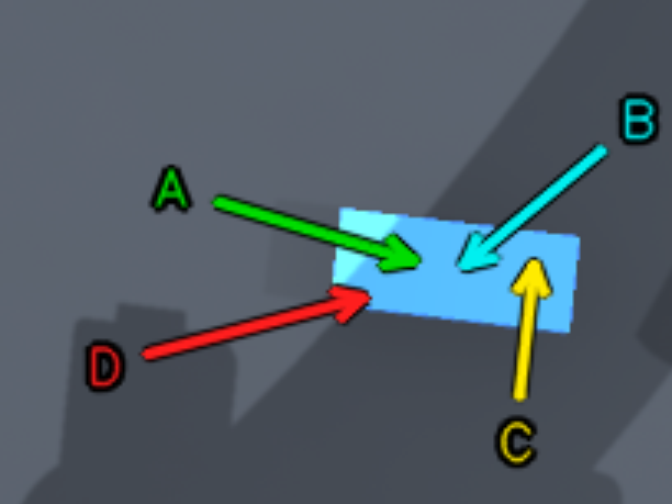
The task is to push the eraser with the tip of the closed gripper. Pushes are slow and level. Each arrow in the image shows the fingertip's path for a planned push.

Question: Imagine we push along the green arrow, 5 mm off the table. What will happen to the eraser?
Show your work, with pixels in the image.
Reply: The push goes from [218, 202] to [412, 260].
In the image, it goes mostly right.
The center of mass is at [453, 271].
The push's line passes through the center of mass.
Pushing right, through the center of mass, slides it with almost no turn.
Answer: It slides along with almost no turn.
